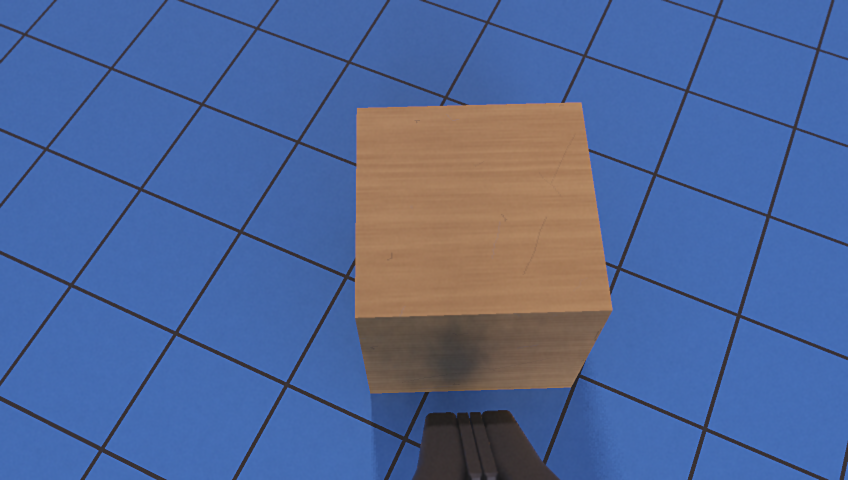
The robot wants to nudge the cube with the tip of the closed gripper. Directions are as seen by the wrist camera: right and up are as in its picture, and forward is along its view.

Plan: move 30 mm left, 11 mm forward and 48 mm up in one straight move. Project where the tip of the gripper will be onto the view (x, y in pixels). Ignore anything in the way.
[320, 212]

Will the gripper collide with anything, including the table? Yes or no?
Yes

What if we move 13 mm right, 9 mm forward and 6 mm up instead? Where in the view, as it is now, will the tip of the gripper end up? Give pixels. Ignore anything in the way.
[531, 420]

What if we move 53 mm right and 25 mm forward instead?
[703, 431]

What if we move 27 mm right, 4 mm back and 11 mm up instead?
[618, 409]
